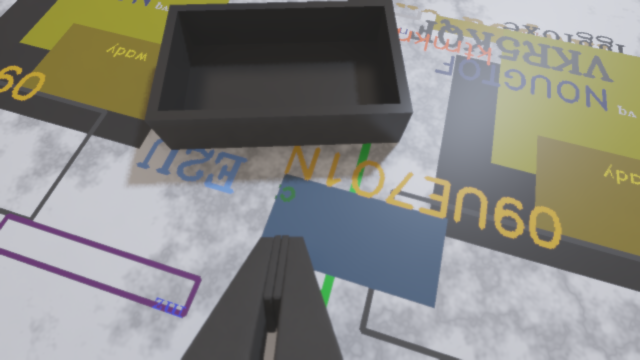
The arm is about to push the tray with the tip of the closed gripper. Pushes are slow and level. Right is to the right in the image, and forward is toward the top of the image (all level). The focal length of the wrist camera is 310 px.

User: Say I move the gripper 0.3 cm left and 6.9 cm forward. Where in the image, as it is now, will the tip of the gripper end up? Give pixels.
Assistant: [284, 83]

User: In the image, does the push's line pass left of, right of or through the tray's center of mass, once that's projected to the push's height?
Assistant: Through it

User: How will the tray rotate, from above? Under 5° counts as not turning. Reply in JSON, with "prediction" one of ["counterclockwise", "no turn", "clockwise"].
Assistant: {"prediction": "no turn"}
